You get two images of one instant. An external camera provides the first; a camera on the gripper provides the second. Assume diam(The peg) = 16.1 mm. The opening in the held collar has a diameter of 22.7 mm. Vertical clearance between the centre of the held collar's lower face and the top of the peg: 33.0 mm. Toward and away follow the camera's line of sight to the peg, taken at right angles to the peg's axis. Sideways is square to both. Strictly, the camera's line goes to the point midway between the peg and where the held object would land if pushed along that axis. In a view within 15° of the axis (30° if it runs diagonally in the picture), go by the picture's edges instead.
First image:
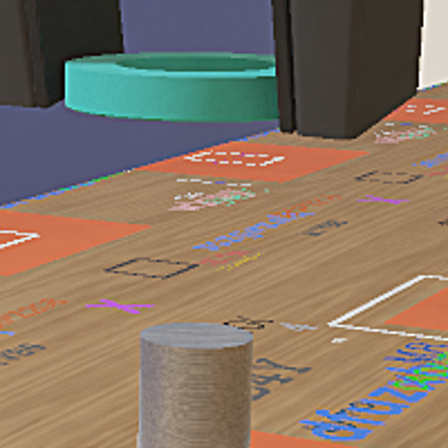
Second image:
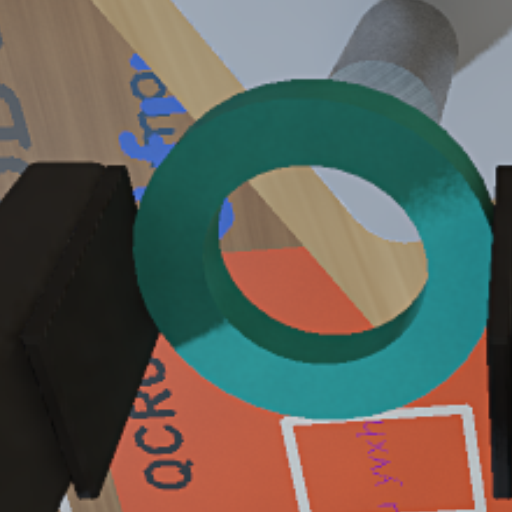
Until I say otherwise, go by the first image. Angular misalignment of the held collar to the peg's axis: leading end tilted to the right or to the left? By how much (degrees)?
0°
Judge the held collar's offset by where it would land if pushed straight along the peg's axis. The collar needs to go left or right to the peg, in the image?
Right
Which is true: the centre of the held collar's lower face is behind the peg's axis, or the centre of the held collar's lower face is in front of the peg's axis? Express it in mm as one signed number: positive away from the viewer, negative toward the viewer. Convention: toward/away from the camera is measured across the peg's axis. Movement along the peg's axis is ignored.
-0.6
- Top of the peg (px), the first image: [196, 335]
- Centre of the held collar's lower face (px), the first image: [195, 106]
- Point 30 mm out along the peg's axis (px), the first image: [201, 127]
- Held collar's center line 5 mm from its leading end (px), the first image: [196, 70]
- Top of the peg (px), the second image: [376, 119]
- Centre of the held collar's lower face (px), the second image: [326, 241]
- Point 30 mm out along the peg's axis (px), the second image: [335, 221]
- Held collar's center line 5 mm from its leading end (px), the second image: [317, 264]
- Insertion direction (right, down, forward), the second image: [0.02, -0.39, 0.92]
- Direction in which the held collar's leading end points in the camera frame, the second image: [0.02, -0.39, 0.92]
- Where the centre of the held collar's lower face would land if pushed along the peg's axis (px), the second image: [373, 126]
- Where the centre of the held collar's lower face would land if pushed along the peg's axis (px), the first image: [190, 335]
